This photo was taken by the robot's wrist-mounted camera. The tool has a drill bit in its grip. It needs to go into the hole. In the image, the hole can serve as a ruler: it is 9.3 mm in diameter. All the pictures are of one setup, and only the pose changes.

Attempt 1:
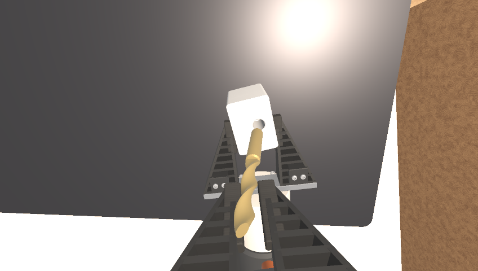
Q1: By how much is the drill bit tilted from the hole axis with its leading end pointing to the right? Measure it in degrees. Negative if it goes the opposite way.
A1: 8.7
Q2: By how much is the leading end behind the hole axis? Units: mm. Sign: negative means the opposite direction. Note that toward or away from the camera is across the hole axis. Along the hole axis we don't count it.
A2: 3
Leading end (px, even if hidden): (257, 133)
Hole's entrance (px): (258, 125)
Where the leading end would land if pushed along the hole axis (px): (256, 129)

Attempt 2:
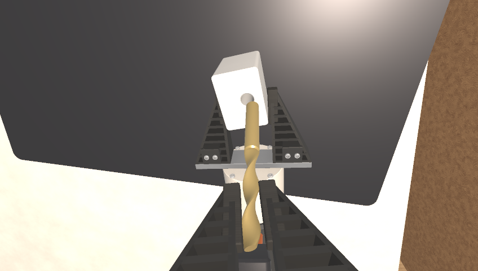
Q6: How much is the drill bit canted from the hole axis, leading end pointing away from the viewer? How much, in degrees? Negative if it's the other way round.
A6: -11.8
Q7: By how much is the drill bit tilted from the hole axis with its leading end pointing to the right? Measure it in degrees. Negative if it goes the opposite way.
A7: -3.9
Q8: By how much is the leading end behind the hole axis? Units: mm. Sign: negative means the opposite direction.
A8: 1
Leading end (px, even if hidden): (252, 105)
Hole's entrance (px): (247, 100)
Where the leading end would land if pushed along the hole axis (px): (252, 102)
